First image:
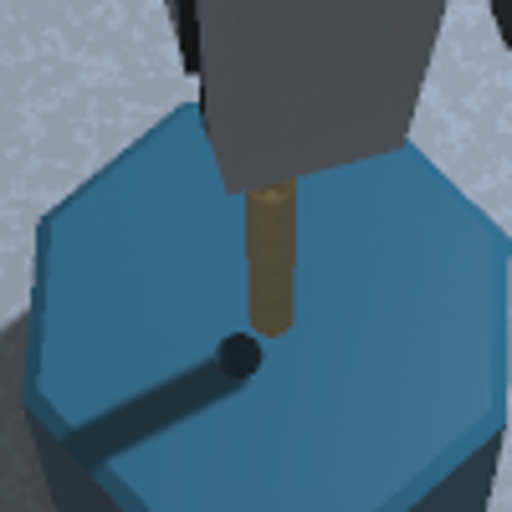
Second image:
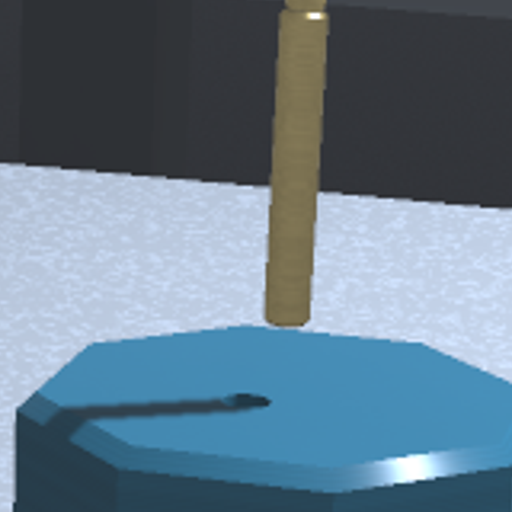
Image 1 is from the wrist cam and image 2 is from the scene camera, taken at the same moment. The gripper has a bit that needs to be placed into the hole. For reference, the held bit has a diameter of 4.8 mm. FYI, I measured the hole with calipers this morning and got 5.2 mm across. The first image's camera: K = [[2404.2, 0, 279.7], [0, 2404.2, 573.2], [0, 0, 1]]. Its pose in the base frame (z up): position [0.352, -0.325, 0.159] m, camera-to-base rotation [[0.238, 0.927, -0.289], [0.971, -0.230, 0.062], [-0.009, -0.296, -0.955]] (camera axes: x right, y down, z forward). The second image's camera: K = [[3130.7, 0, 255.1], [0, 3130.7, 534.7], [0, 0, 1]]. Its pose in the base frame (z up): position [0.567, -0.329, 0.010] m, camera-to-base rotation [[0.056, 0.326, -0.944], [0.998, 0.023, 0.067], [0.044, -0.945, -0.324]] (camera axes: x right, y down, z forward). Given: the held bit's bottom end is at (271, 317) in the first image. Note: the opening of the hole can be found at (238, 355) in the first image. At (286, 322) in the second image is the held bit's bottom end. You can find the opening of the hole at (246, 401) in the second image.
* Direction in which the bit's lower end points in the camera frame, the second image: [-0.05, 0.94, 0.32]

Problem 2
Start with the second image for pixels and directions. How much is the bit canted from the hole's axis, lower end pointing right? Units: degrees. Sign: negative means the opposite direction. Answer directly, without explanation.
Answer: -1
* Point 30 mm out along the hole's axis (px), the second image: (259, 117)
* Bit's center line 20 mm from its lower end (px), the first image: (271, 235)
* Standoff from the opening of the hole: 8.6 mm
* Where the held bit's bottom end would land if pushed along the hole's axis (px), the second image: (282, 402)

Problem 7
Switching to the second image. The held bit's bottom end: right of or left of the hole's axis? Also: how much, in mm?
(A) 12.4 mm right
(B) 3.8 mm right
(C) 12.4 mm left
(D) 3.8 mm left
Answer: B

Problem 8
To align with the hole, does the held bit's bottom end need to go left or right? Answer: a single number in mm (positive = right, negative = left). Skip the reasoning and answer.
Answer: -3.8
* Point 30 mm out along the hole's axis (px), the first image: (231, 237)
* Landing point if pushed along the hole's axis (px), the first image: (272, 349)
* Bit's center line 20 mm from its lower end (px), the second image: (297, 132)
